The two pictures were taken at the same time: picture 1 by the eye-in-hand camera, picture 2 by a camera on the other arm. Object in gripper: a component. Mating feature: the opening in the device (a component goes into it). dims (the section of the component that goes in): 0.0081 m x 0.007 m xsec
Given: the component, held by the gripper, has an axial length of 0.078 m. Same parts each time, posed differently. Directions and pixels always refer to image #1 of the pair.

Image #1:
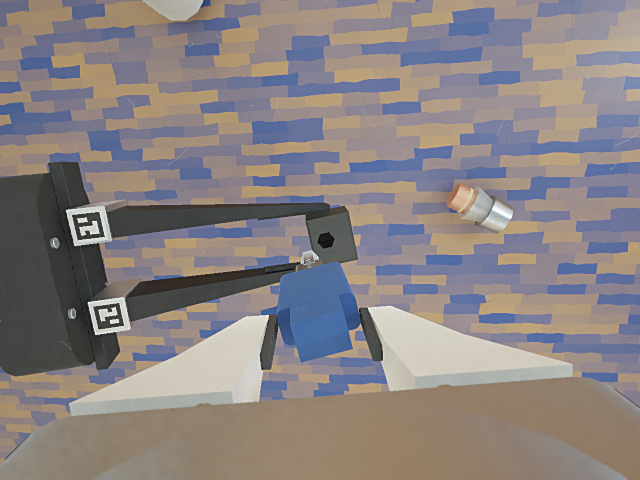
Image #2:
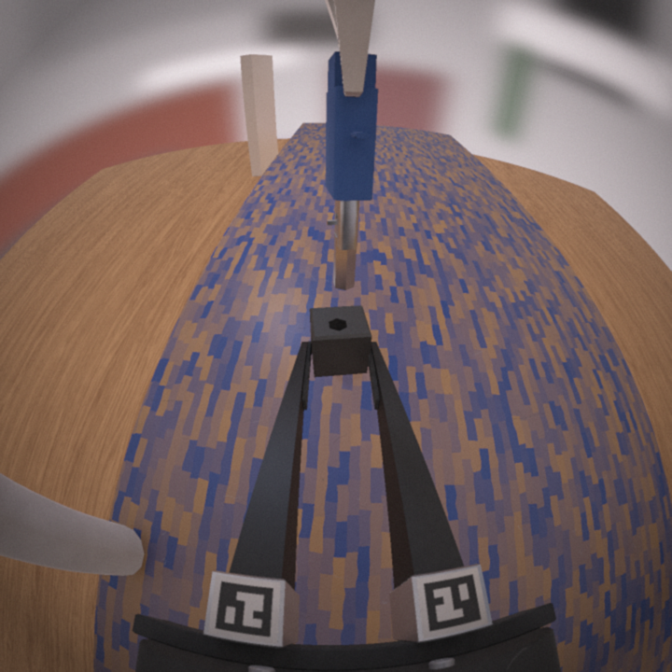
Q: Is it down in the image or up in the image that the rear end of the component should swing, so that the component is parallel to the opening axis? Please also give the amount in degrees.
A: 0°
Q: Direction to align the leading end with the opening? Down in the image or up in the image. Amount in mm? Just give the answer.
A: up, 2.3 mm
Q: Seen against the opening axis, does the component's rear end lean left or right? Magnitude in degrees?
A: right, 2°
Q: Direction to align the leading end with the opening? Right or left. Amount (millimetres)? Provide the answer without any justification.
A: right, 8.8 mm
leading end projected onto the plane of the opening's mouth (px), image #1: (308, 244)

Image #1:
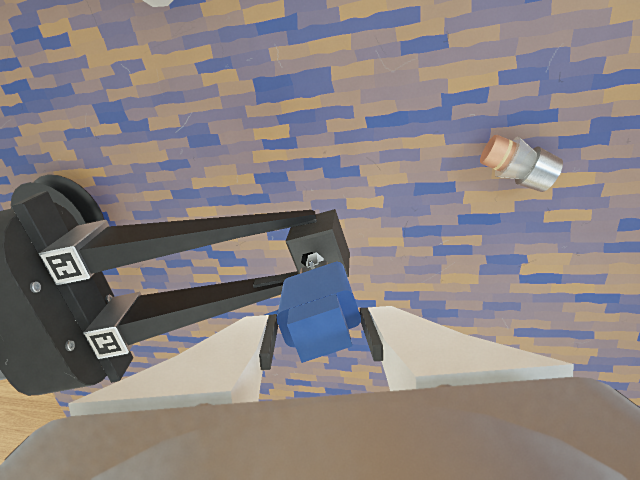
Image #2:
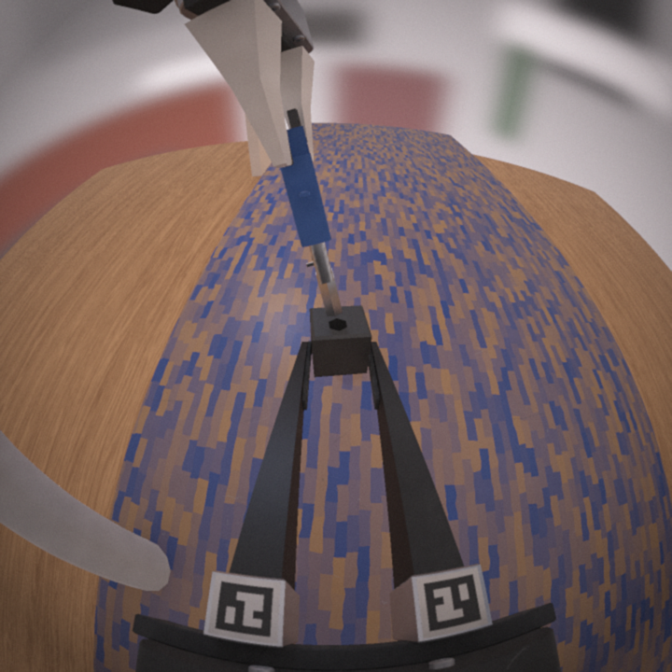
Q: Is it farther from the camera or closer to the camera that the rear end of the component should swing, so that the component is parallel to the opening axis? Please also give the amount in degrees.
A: farther, 16°
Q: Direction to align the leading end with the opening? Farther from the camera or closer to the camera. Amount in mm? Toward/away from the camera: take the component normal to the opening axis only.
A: farther, 2.7 mm
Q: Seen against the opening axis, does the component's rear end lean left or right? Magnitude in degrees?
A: right, 4°
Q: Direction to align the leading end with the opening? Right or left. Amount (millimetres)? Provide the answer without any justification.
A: left, 2.1 mm
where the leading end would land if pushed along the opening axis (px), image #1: (315, 256)

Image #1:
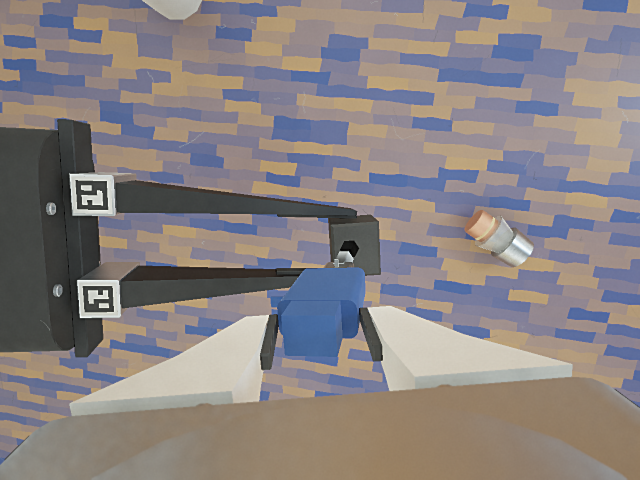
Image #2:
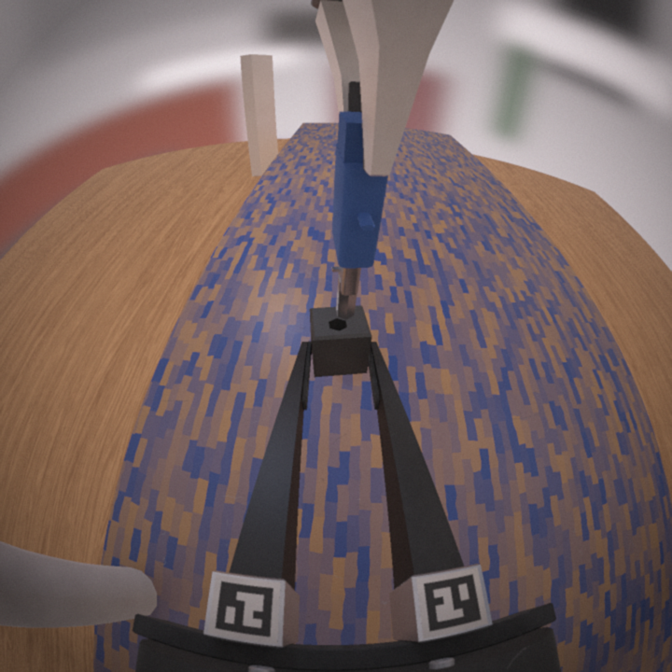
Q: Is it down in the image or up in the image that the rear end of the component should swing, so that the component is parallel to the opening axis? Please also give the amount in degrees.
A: up, 1°
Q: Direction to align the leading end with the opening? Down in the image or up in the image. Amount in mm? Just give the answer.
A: up, 2.5 mm
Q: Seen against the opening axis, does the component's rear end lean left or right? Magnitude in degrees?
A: left, 12°
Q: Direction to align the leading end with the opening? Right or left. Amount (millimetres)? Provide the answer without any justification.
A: right, 3.1 mm
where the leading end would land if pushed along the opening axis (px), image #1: (342, 254)

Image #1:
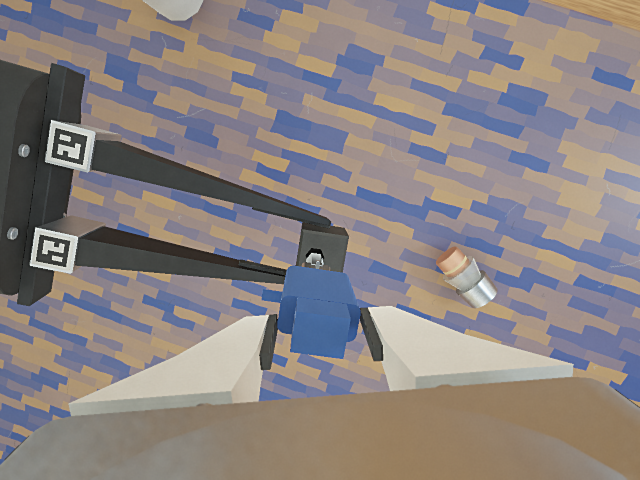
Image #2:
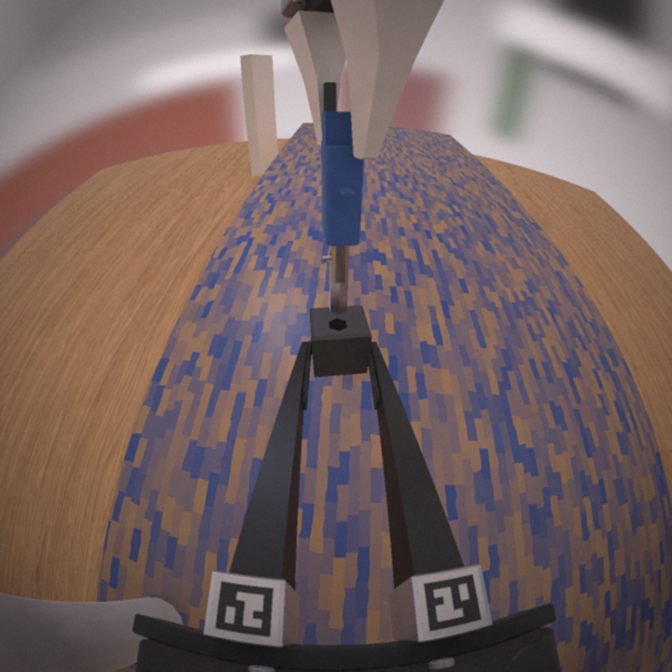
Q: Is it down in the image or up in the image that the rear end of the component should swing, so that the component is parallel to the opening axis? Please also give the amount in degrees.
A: 0°
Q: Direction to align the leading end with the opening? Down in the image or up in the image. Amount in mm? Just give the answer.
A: down, 0.2 mm
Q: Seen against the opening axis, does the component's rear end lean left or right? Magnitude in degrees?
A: 0°
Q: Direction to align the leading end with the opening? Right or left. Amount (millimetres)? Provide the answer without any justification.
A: right, 0.2 mm
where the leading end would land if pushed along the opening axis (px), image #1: (314, 256)

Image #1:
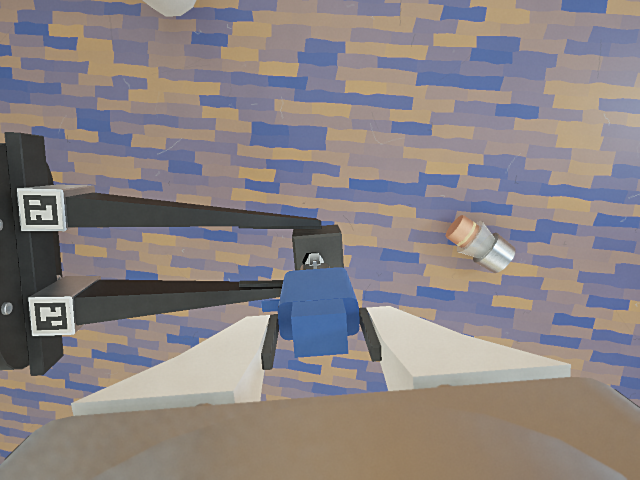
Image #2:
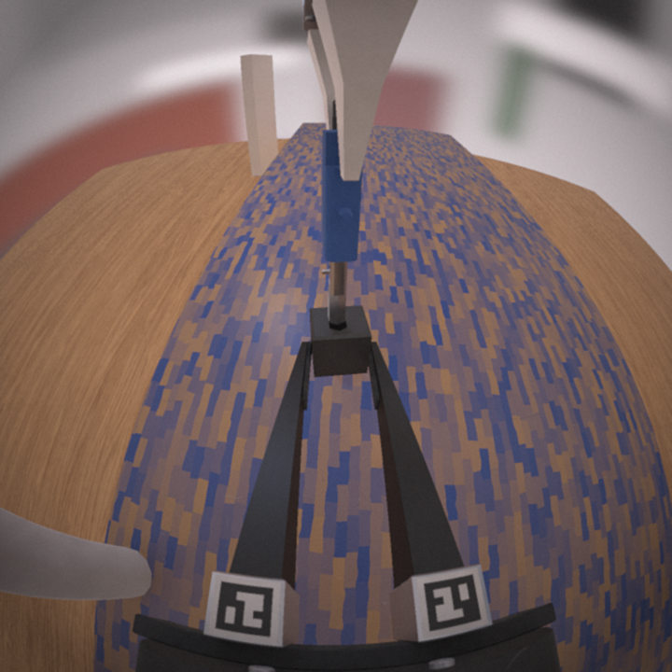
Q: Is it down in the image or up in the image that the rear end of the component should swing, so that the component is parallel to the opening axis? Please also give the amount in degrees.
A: 0°
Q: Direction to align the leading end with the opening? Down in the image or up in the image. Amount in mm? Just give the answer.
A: down, 0.6 mm
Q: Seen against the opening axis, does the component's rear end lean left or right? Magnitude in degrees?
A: 0°
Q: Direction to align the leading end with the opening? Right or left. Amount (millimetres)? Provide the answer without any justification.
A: left, 1.3 mm
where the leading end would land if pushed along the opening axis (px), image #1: (314, 259)

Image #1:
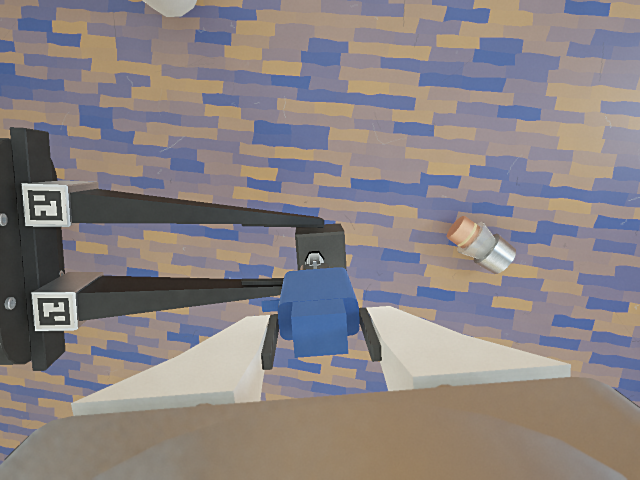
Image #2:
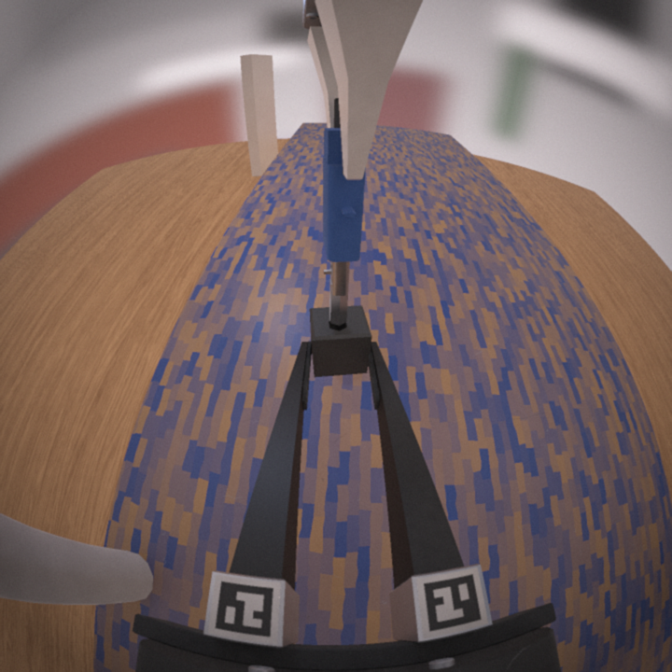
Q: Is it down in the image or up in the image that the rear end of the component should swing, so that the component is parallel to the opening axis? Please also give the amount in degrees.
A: 0°
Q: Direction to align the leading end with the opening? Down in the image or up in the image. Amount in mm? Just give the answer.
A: 0.0 mm
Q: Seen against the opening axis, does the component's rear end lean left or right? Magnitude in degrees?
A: 0°
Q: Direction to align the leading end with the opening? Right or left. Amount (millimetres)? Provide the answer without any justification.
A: 0.0 mm
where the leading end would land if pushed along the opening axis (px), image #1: (314, 259)
